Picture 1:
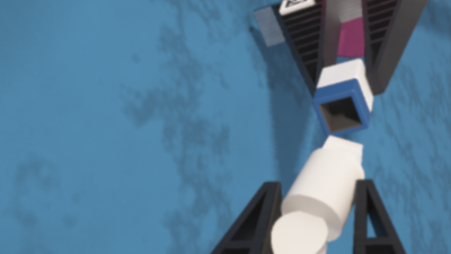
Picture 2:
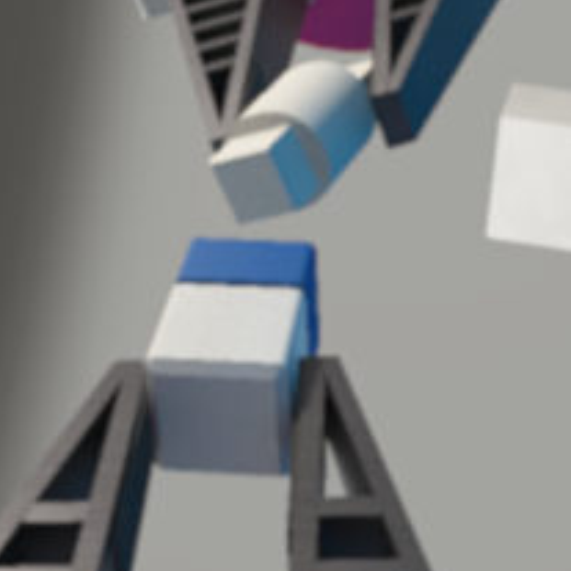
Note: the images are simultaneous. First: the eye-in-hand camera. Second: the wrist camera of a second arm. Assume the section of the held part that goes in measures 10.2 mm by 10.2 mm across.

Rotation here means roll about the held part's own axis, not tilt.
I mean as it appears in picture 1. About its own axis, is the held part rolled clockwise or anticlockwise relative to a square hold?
clockwise
